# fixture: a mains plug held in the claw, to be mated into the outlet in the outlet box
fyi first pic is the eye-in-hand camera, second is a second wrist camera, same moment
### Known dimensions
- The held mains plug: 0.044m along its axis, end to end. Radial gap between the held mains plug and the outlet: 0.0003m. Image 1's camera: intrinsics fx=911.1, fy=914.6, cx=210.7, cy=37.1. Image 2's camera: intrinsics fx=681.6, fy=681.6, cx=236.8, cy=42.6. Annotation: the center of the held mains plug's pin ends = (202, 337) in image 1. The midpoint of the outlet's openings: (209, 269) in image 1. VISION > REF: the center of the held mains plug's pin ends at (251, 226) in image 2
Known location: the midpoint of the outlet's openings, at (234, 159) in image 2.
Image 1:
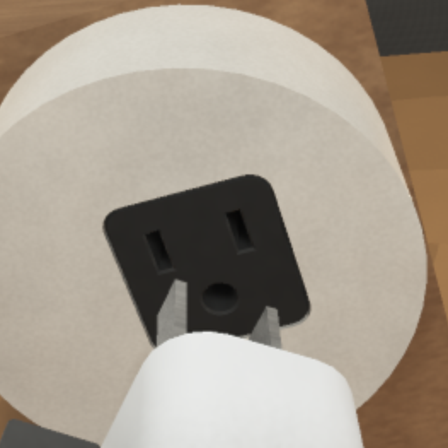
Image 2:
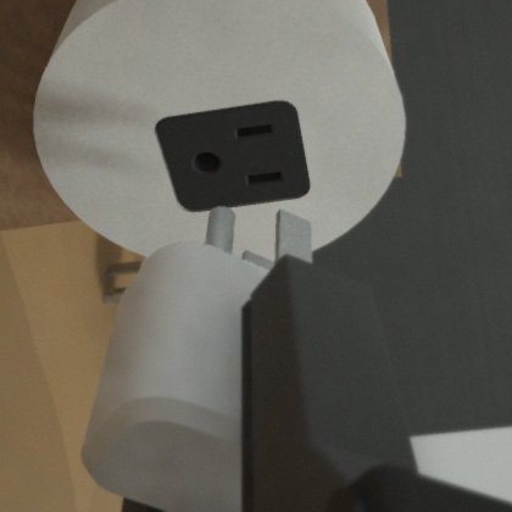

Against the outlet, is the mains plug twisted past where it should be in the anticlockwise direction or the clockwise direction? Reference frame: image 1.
clockwise

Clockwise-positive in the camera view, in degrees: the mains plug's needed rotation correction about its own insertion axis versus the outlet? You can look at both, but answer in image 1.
-39°

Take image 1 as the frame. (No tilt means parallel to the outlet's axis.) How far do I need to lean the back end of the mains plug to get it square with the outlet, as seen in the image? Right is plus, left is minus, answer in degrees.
-2°

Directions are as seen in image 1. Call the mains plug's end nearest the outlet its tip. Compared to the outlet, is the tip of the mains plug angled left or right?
Left.

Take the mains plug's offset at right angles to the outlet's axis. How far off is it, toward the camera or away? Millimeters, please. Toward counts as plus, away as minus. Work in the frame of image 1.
+3.1 mm

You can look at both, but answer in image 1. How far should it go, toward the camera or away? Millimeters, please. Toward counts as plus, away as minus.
-3.1 mm
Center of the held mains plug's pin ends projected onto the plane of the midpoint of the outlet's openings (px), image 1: (203, 252)
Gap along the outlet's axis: 18.7 mm
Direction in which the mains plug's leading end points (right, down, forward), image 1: [-0.03, -0.45, 0.89]
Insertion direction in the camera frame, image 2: [0.00, -0.52, 0.85]
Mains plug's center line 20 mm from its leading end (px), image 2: (244, 323)
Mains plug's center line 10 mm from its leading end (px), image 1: (204, 398)
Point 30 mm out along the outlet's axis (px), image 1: (208, 421)
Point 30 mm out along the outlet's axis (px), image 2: (233, 278)

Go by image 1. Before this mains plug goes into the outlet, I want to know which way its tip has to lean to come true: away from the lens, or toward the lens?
Away from the lens

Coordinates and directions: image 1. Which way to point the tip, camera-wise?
Away from the camera.
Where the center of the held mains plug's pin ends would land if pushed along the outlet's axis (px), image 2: (250, 157)

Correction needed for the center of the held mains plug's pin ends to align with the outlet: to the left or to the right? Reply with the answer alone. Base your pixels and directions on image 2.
Left
